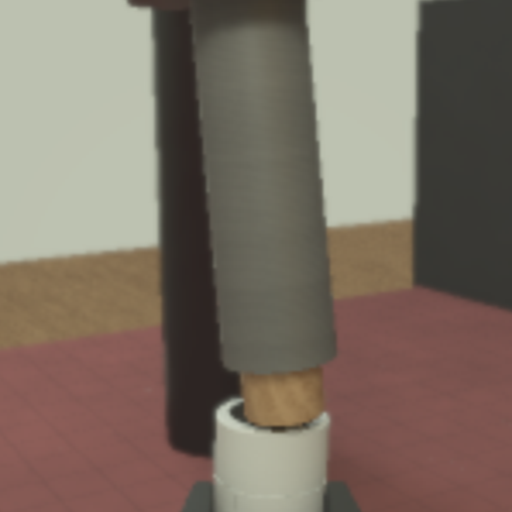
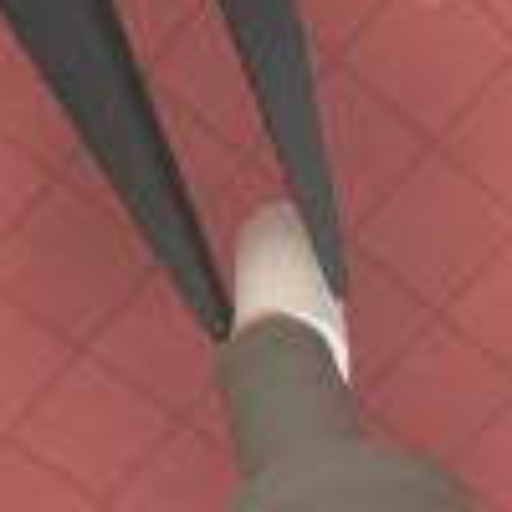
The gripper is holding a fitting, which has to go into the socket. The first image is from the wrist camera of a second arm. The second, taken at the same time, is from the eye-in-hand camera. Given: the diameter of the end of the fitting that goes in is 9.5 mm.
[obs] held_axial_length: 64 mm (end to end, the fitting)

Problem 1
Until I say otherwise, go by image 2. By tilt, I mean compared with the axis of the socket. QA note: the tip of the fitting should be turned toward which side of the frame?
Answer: Right

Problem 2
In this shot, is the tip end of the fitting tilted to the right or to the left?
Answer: It's tilted to the left.

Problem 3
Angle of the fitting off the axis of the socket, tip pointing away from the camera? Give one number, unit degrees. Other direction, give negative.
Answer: -0.2

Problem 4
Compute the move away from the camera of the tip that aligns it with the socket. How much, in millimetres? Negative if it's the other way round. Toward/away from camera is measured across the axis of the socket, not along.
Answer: 3.9

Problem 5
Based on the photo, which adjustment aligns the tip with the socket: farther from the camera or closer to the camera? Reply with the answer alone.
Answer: Farther

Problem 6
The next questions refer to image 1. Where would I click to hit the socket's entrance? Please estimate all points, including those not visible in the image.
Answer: (273,412)

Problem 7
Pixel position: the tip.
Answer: (285,414)

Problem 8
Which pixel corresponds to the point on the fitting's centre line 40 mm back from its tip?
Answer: (253,63)

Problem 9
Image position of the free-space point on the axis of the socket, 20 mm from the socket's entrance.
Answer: (279,251)

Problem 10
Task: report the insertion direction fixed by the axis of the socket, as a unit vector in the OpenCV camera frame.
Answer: [-0.03, 0.97, 0.24]

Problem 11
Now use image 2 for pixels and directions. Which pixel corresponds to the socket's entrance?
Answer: (291,369)

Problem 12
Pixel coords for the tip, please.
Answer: (267,345)

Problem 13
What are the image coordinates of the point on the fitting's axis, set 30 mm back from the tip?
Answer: (310,473)

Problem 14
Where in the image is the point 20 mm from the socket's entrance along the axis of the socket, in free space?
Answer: (294,452)

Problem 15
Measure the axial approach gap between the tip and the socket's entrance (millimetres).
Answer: 1.6 mm

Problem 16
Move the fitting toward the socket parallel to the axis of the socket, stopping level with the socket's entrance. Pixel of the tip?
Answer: (267,339)

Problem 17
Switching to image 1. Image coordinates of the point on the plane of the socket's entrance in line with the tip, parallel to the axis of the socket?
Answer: (284,426)
